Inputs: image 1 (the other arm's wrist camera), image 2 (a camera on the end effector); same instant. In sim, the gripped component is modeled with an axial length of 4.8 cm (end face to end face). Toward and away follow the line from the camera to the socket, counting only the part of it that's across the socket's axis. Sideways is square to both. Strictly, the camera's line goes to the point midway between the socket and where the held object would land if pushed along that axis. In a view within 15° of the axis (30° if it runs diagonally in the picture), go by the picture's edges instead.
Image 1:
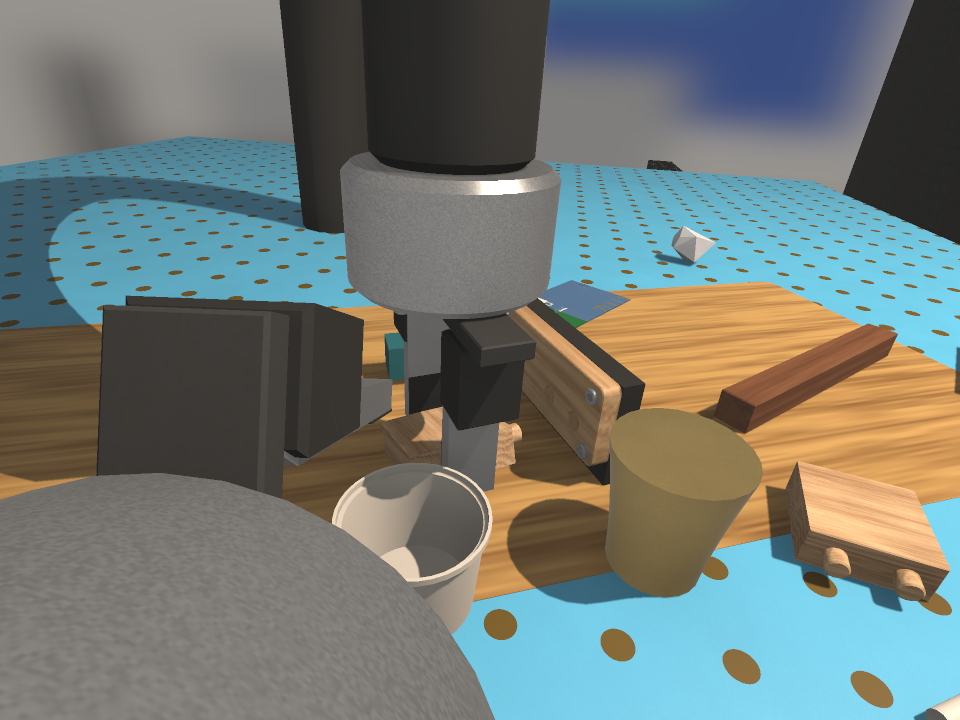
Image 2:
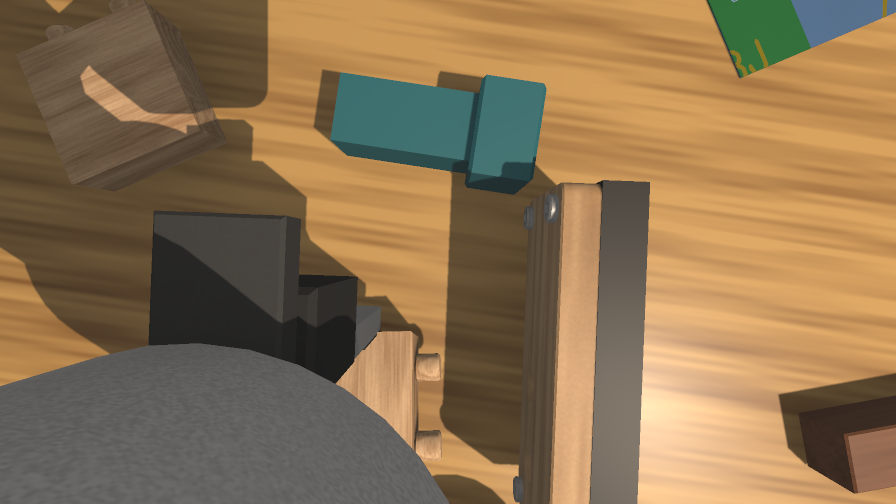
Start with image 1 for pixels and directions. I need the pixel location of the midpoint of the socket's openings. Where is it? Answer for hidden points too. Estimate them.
(560, 407)
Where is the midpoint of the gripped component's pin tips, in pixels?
(506, 424)
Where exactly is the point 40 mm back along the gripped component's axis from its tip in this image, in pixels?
(416, 450)
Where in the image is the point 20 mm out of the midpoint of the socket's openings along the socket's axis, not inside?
(518, 415)
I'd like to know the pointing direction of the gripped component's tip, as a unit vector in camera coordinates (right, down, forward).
[0.90, -0.21, 0.38]
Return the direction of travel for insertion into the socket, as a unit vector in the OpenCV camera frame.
[0.93, -0.14, 0.34]
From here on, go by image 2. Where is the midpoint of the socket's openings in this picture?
(529, 427)
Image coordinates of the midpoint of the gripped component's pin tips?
(440, 405)
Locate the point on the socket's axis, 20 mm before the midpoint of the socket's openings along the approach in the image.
(454, 424)
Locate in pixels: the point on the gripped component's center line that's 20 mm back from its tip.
(370, 406)
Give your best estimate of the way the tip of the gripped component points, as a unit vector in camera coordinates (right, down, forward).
[1.00, -0.03, -0.04]
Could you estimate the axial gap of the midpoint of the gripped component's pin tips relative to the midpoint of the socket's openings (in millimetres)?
23.9 mm
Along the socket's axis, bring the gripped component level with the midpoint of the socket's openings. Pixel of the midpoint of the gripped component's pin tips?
(525, 408)
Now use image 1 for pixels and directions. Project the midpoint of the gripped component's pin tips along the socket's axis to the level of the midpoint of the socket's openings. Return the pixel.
(555, 414)
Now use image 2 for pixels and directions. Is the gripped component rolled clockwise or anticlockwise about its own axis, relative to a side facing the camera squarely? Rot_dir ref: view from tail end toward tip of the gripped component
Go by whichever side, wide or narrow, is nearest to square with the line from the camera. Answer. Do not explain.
clockwise
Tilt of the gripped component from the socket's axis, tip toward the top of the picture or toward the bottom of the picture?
up
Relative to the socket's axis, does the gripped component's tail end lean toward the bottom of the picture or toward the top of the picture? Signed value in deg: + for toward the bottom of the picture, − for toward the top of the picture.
3
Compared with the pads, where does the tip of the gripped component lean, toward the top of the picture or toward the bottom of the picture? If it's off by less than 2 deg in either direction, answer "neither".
up
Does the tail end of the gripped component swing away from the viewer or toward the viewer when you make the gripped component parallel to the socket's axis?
toward
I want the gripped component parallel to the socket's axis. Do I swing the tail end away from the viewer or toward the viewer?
toward
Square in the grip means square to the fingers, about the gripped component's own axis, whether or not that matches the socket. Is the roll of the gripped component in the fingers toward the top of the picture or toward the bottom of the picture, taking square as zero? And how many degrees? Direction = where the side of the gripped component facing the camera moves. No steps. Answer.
up, 16 deg
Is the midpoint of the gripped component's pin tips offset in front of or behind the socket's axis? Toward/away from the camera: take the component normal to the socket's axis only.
behind
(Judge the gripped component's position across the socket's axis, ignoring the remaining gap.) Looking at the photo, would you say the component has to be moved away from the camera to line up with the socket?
No
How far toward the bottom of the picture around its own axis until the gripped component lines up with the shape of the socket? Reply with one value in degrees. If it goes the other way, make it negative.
16
